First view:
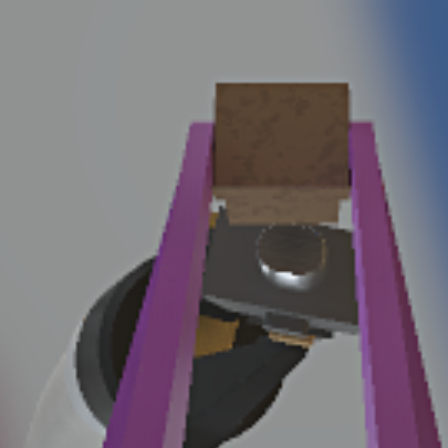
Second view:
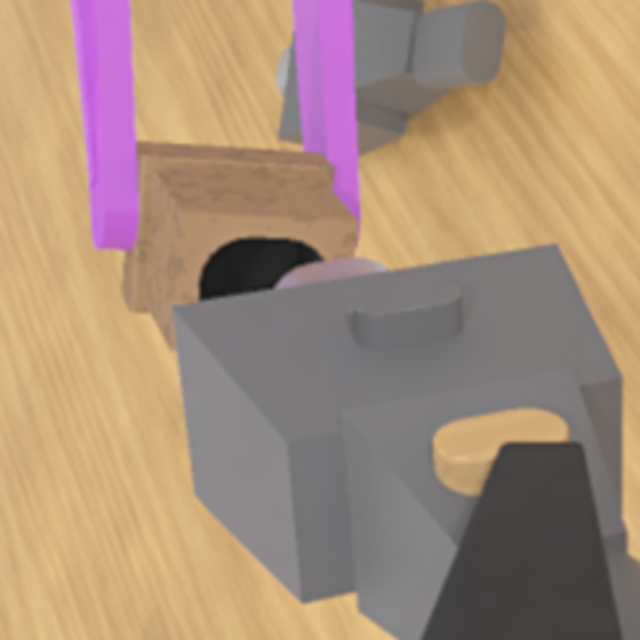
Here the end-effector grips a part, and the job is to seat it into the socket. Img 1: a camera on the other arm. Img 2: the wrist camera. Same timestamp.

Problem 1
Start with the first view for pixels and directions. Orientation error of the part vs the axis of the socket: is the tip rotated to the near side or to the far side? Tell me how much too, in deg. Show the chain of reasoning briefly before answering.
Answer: Tip at (290, 249)
50 mm back along its center line: (299, 295)
If it were straight, that would be at (292, 307)
The difference has a component of 11.0 px to the far side
At about 3.89 px/mm, that's 11.0 / 3.89 = 2.8 mm
Its back end leans asin(2.8 / 50) = 3° that way, so its tip points to the near side
=> near side, 3°
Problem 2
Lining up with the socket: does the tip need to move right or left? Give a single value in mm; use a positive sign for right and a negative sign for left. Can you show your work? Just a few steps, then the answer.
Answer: Tip at (290, 249), socket at (283, 182)
Gap along the axis ≈ 23.6 mm
Pushed straight in, it lands at (289, 212)
Its miss has a component of 4.7 px right
Scale that way ≈ 5.23 px/mm
Offset = 4.7 / 5.23 = 0.9 mm
=> -0.9
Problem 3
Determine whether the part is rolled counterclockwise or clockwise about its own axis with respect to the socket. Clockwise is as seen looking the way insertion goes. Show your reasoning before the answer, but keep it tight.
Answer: Across its tip, its midline runs from (258, 242) to (323, 255)
Matched to the socket, that would run from (257, 249) to (324, 248)
So it's rolled about 11° counterclockwise
=> counterclockwise
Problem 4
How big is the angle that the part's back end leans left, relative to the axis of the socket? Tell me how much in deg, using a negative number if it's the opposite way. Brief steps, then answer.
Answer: Tip at (290, 249)
50 mm back along its center line: (299, 295)
If it were straight, that would be at (292, 307)
The difference has a component of 6.7 px right
At about 3.95 px/mm, that's 6.7 / 3.95 = 1.7 mm
Its back end leans asin(1.7 / 50) = 2° that way, so its tip points left
=> -2
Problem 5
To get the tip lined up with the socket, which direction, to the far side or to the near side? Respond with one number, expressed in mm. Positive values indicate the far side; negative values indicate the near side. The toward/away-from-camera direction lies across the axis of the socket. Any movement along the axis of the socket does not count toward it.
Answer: +6.1
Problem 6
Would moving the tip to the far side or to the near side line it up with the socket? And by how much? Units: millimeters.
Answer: far side, 6.1 mm
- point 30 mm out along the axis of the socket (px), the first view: (286, 230)
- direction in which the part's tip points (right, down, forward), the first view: [-0.03, -0.37, -0.93]
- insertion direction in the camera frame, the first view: [0.00, -0.42, -0.91]
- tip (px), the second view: (333, 306)
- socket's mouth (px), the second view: (265, 286)
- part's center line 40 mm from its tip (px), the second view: (457, 480)
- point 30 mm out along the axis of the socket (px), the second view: (331, 381)
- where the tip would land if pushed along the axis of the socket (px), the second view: (280, 236)
